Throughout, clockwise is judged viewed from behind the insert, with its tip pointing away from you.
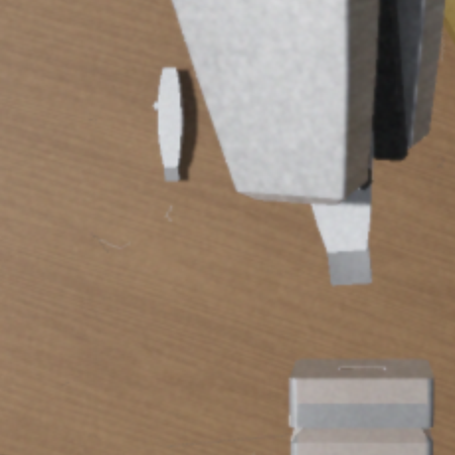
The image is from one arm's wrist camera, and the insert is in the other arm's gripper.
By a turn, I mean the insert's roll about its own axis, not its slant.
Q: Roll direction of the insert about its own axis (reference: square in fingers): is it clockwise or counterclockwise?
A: Counterclockwise
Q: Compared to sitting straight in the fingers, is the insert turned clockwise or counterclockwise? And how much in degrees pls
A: Counterclockwise, 23°
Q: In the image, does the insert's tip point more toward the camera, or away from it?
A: Away
